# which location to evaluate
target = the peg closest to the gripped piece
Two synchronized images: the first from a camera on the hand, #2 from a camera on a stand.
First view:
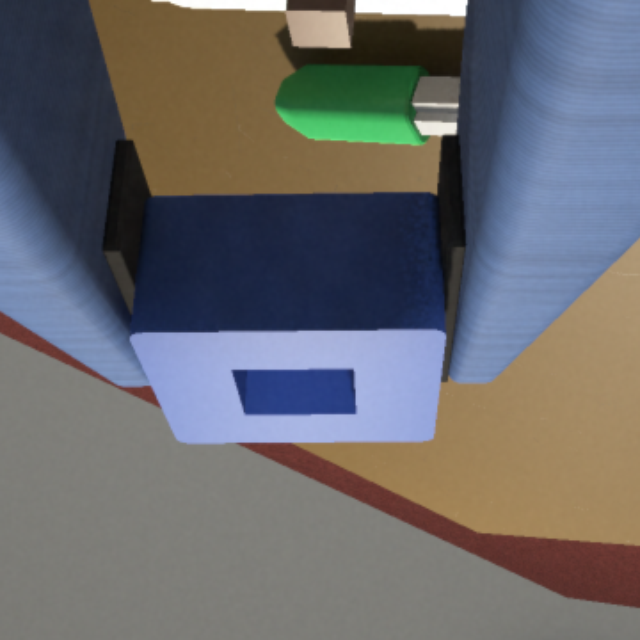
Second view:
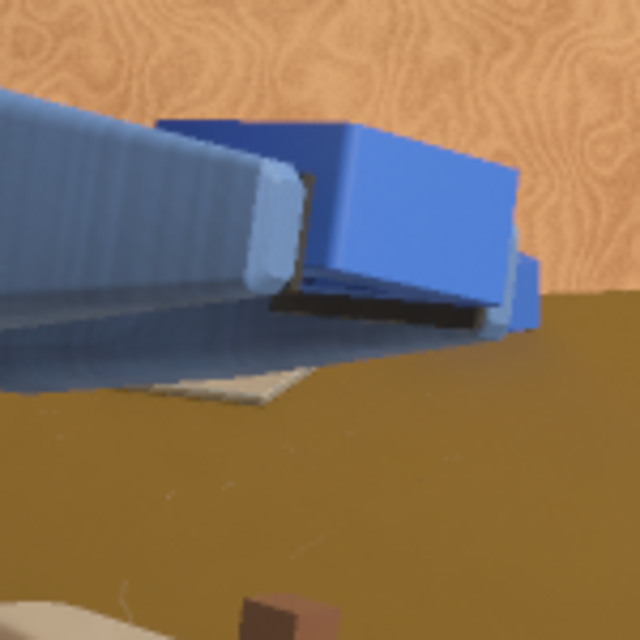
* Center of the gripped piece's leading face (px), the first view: [300, 265]
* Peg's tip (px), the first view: [318, 29]
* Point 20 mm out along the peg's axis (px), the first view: [300, 157]
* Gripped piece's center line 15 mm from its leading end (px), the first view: [297, 382]
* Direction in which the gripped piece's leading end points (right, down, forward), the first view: [0.00, -0.87, 0.50]
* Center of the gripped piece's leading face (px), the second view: [319, 282]
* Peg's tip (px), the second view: [292, 603]
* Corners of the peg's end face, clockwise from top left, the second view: [243, 597], [287, 592], [341, 608], [297, 614]
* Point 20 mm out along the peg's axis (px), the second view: [314, 432]
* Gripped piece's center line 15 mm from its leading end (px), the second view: [336, 155]
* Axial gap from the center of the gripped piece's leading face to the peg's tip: 36.9 mm
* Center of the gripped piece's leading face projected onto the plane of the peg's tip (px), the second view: [279, 593]
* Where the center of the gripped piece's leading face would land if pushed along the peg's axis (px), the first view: [333, 11]
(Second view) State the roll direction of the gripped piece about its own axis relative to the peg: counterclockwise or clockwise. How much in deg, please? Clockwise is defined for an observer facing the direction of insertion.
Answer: Clockwise, 4 degrees
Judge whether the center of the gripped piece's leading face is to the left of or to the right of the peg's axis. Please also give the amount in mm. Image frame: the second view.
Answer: Left, 1.7 mm
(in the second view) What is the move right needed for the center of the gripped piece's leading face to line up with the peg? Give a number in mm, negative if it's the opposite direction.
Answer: 1.7
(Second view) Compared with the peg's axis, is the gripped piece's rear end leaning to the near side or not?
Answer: No
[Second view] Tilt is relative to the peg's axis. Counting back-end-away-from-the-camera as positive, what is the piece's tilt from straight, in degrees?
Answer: 8 degrees
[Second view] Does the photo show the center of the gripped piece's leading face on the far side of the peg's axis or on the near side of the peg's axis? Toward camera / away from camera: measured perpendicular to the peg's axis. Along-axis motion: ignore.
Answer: Far side
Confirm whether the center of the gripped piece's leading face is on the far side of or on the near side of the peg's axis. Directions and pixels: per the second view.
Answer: Far side
